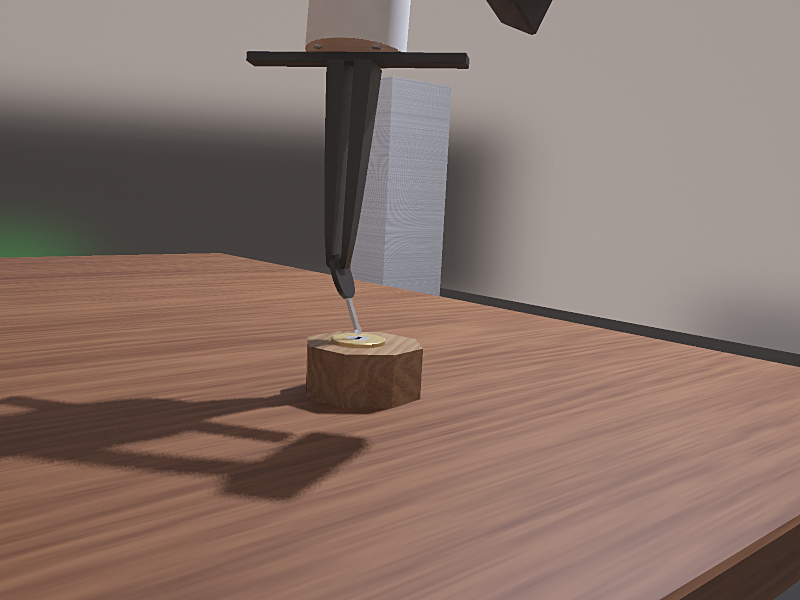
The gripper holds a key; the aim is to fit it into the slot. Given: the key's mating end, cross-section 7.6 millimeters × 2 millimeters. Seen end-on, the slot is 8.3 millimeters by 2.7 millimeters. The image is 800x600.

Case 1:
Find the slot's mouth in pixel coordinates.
(358, 338)
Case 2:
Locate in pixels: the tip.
(359, 334)
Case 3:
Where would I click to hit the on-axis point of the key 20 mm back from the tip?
(349, 300)
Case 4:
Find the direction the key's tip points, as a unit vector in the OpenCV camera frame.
[0.28, 0.96, -0.03]
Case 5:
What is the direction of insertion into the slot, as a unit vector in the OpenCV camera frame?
[-0.05, 0.99, 0.15]
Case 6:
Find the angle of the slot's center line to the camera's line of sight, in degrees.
79
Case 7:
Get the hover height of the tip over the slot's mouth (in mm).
2.5
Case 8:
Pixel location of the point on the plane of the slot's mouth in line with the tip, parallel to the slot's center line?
(359, 338)
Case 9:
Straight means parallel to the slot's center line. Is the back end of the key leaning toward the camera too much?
No
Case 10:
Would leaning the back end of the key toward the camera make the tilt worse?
No
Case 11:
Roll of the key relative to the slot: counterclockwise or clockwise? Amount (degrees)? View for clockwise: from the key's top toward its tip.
Unclear from this view: probably between 17° clockwise and 19° counterclockwise. A closer look or another angle would help.
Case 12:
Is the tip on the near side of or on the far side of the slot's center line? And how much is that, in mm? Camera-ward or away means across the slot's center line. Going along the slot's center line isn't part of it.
Unclear from this view: probably between 8.0 mm to the near side and 5.0 mm to the far side. A closer look or another angle would help.
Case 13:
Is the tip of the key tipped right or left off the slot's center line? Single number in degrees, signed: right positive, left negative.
19
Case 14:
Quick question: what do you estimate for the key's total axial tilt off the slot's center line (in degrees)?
22
